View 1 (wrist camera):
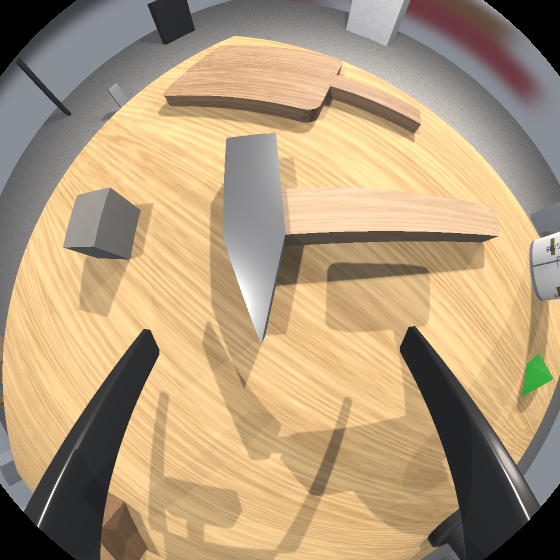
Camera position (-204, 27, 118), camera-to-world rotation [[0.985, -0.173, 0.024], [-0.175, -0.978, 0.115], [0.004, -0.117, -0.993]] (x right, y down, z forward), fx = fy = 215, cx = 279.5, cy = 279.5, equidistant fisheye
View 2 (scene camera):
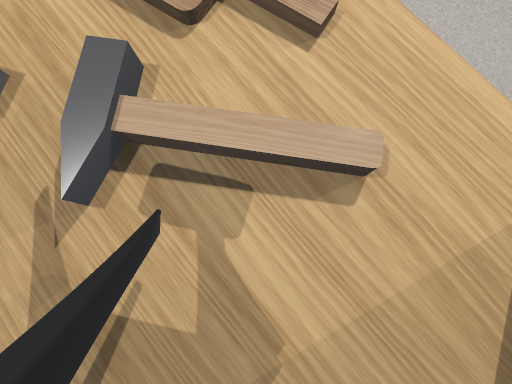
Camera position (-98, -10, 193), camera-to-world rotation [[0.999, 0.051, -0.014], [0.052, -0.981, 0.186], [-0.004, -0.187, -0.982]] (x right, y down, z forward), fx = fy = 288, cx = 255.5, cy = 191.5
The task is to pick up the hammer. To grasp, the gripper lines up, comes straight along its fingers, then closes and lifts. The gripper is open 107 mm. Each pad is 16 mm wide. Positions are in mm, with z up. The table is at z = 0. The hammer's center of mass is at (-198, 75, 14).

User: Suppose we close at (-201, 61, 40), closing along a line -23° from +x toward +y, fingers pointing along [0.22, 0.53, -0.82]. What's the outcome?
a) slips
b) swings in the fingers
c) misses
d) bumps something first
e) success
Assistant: c
